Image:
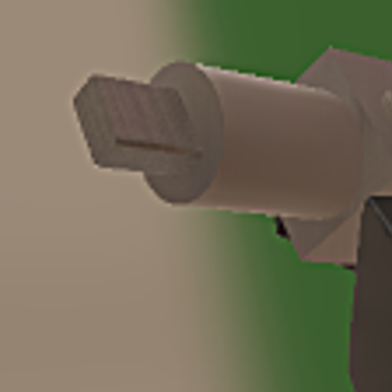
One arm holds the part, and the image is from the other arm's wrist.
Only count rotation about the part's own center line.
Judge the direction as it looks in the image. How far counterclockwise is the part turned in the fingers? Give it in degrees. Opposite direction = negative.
19.3
